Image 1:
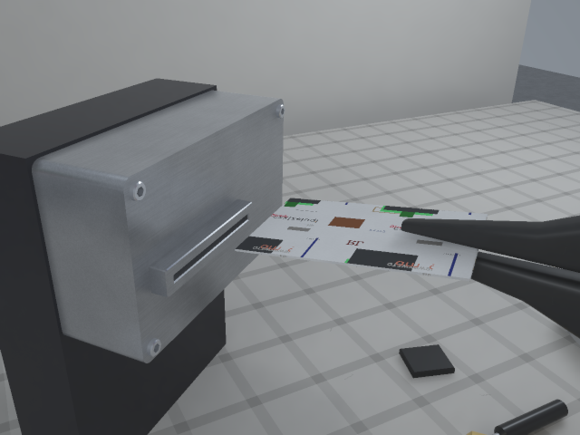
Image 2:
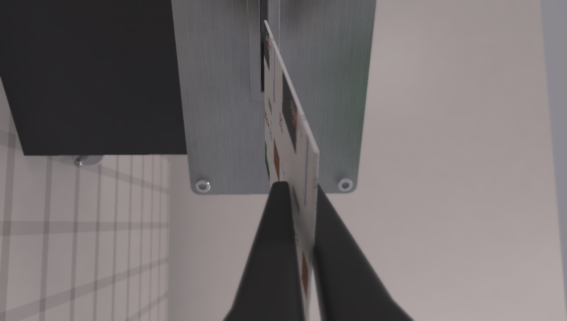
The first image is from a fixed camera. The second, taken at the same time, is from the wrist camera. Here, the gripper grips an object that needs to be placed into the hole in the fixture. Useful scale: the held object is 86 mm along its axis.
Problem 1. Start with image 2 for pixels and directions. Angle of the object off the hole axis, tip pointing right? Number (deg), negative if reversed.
-6
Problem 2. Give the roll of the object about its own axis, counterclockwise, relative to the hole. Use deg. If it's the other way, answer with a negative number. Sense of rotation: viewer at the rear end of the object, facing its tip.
0
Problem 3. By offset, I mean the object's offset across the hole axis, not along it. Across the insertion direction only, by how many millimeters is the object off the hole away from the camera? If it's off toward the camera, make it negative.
+25.8 mm
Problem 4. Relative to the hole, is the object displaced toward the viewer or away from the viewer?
Away from the viewer
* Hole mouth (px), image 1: (215, 244)
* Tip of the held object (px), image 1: (264, 221)
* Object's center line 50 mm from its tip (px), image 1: (381, 233)
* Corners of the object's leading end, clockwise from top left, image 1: (236, 247), (288, 198), (289, 200), (236, 249)
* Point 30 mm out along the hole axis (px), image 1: (285, 261)
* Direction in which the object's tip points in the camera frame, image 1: [-0.91, -0.09, 0.40]
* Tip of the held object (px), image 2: (265, 96)
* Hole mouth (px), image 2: (263, 16)
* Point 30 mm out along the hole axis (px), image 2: (263, 43)
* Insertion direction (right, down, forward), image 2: [-0.03, -0.51, 0.86]
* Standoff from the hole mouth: 9.0 mm
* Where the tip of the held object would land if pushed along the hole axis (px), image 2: (265, 86)
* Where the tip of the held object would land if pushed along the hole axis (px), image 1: (246, 217)
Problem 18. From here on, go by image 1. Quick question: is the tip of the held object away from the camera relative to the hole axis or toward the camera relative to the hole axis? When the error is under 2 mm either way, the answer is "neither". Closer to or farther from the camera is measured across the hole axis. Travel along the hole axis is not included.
Away
